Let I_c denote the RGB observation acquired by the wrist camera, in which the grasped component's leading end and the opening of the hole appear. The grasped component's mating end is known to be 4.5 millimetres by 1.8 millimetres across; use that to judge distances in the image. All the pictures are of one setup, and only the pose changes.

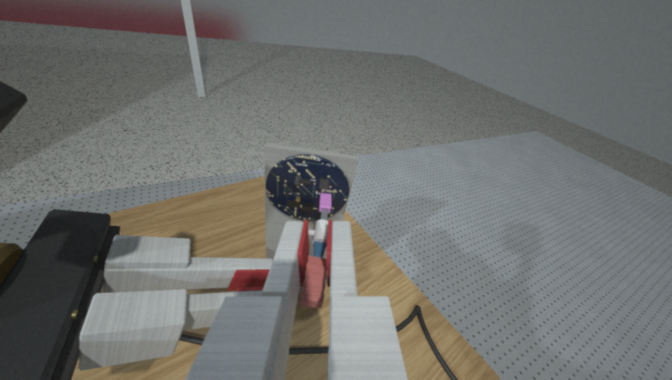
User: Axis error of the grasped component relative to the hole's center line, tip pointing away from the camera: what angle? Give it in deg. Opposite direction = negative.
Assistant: -0.8
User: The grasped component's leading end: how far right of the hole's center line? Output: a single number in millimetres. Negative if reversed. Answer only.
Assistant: 0.0
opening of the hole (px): (325, 209)
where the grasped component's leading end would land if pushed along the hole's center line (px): (325, 209)

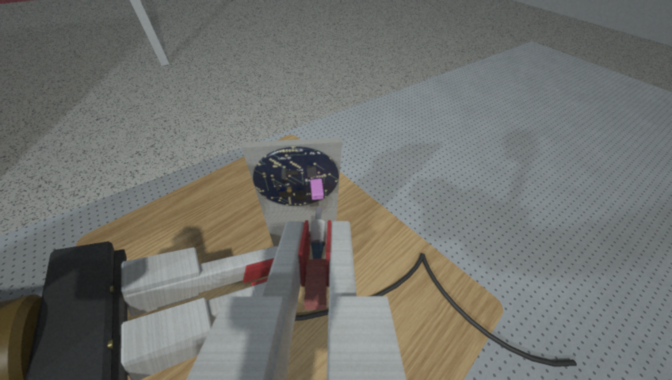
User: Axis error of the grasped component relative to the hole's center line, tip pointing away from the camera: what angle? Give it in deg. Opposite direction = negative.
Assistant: 6.5
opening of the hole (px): (317, 197)
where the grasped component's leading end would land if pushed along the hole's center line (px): (318, 200)

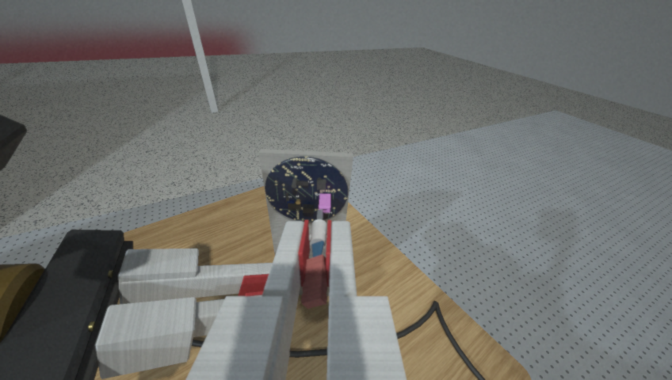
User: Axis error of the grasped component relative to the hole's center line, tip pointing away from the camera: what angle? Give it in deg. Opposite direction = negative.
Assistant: 0.0
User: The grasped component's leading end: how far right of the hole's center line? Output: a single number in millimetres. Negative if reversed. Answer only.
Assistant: -3.0
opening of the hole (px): (324, 210)
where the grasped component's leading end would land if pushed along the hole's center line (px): (320, 210)

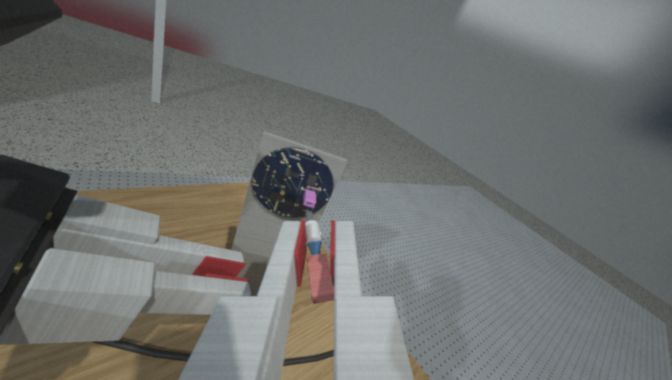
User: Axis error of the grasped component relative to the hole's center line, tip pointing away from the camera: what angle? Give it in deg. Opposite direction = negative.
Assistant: -2.5
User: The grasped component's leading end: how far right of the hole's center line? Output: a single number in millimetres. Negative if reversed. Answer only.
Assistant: -0.4
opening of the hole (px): (309, 203)
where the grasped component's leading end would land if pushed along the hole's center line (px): (309, 205)
